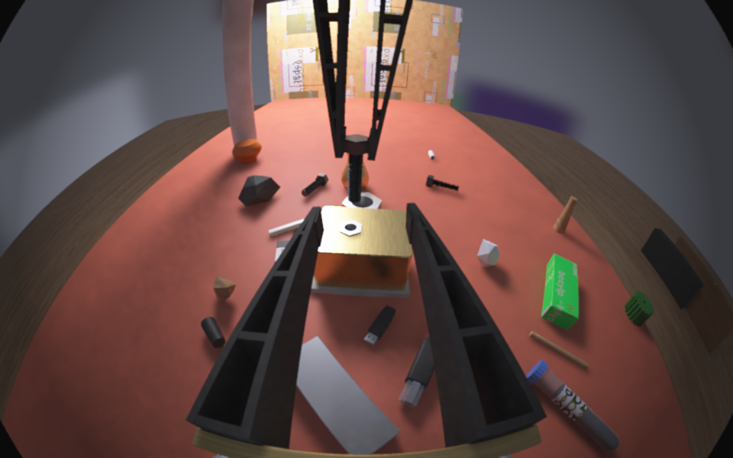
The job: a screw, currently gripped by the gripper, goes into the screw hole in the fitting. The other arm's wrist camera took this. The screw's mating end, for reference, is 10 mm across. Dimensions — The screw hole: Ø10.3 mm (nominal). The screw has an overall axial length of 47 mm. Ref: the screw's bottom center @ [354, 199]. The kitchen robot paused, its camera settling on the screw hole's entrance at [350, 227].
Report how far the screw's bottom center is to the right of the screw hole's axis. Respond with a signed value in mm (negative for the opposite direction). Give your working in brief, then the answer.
Bottom at [354, 199], screw hole at [350, 227]
Gap along the axis ≈ 26.1 mm
Pushed straight in, it lands at [354, 227]
Its miss has a component of 3.5 px right
Scale that way ≈ 1.27 px/mm
Offset = 3.5 / 1.27 = 2.8 mm
Answer: +2.8
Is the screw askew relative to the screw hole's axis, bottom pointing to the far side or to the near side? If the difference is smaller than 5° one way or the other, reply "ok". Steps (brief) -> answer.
If it were straight, the screw would be seen about 58° from end-on
It's seen about 57° from end-on
Its upper end leans 58 - 57 = 1° to the near side, so its bottom points to the far side
Answer: ok
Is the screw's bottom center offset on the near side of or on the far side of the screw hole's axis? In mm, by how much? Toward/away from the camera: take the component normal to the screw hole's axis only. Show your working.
Bottom at [354, 199], screw hole at [350, 227]
Gap along the axis ≈ 26.1 mm
Pushed straight in, it lands at [354, 227]
Its miss has a component of 0.7 px to the near side
Scale that way ≈ 0.78 px/mm
Offset = 0.7 / 0.78 = 0.9 mm
Answer: 0.9 mm to the near side
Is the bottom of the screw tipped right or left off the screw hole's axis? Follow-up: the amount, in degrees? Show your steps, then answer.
Bottom at [354, 199]
30 mm back along its center line: [355, 162]
If it were straight, that would be at [354, 161]
The difference has a component of 0.9 px right
At about 1.51 px/mm, that's 0.9 / 1.51 = 0.6 mm
Its upper end leans asin(0.6 / 30) = 1° that way, so its bottom points left
Answer: 1° left
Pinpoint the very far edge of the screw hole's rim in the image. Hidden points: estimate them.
[350, 223]
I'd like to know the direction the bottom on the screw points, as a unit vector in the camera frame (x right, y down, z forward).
[-0.05, 0.76, 0.64]
